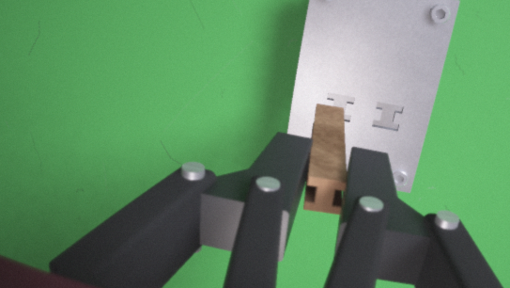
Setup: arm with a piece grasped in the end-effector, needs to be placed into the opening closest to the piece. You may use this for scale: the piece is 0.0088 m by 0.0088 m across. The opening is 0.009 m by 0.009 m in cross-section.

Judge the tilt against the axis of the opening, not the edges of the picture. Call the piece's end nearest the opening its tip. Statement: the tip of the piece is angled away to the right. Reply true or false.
false

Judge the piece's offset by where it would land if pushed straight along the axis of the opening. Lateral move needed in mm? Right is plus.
3.0 mm

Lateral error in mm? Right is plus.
-3.0 mm

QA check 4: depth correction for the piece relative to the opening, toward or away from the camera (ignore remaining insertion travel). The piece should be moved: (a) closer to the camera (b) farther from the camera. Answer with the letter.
a

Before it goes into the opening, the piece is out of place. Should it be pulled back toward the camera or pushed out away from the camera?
Pulled back

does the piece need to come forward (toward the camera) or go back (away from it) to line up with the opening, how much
forward, 1.2 mm
